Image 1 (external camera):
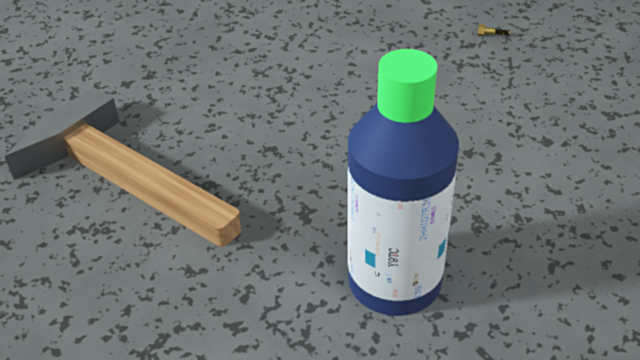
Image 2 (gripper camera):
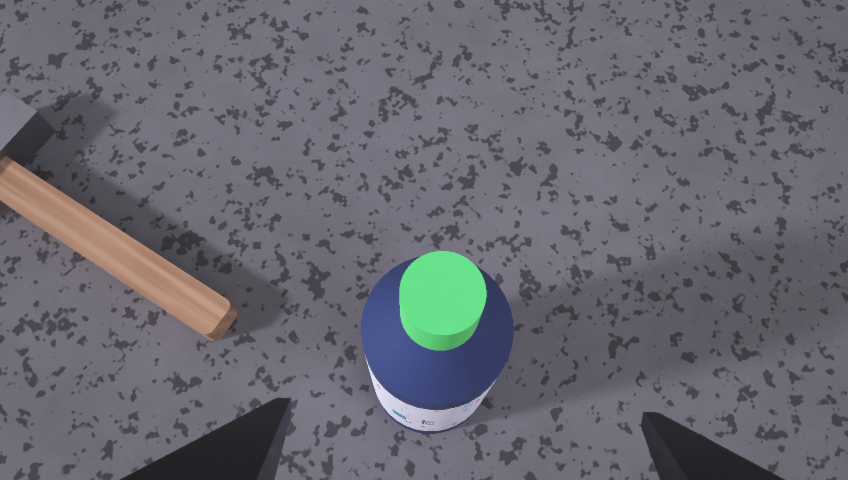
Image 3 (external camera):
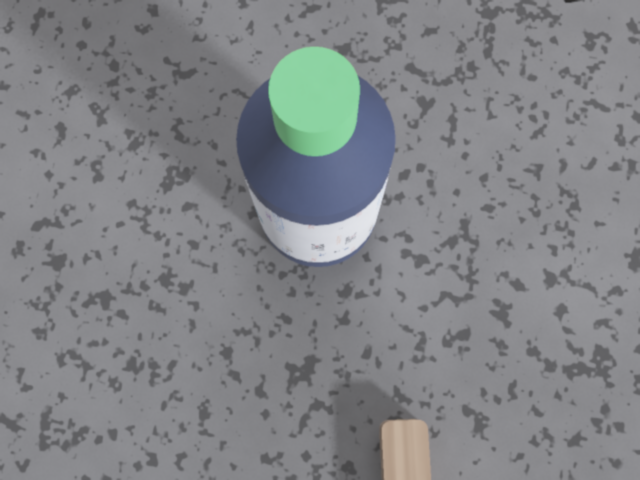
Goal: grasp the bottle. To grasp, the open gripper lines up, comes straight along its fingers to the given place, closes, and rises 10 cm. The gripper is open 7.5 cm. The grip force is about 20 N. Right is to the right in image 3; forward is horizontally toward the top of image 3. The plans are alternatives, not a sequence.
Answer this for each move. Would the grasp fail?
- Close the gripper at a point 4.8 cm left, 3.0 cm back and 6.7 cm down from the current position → Yes.
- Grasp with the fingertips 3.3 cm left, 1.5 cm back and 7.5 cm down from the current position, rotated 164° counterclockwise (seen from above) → No.
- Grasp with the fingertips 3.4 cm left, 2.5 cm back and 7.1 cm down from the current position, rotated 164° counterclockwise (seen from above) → No.
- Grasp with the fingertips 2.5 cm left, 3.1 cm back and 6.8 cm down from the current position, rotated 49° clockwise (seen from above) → Yes.
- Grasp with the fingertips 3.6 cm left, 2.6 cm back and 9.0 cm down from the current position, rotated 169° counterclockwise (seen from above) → No.
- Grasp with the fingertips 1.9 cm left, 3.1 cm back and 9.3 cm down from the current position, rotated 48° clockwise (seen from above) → Yes.
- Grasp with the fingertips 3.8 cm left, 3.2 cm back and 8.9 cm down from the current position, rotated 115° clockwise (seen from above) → No.
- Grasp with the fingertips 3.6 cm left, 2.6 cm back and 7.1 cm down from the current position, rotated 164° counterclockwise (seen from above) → No.
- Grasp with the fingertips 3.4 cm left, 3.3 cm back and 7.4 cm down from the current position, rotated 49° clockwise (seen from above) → No.
